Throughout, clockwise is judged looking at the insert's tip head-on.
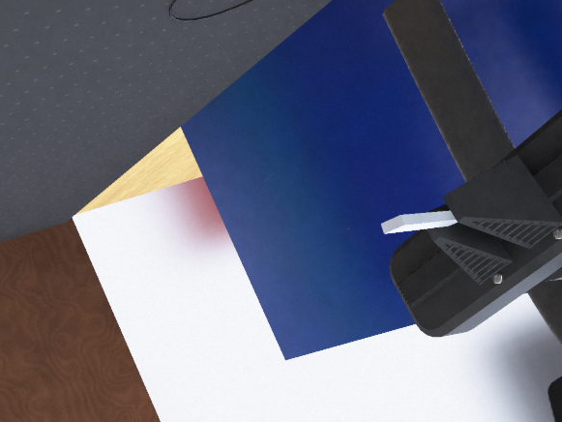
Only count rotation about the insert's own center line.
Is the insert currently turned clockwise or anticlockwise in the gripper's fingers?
clockwise

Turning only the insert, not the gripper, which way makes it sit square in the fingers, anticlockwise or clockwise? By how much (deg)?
anticlockwise, 15.8°
